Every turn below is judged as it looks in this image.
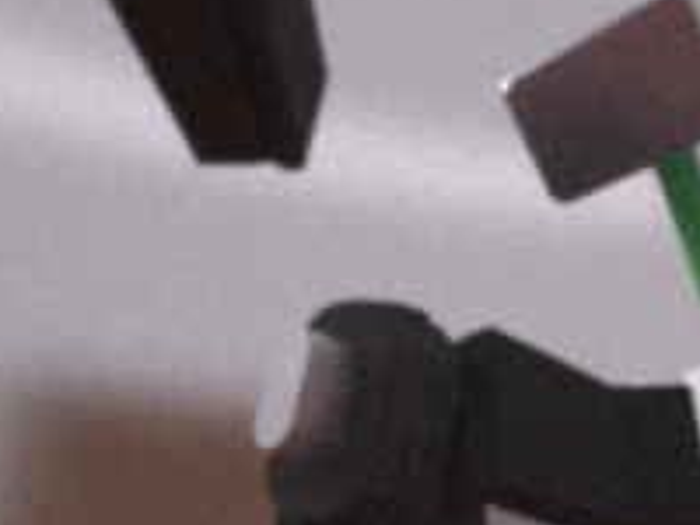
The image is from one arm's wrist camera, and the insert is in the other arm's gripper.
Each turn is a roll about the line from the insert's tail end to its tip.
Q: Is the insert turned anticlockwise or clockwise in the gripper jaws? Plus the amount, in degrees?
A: 17° clockwise
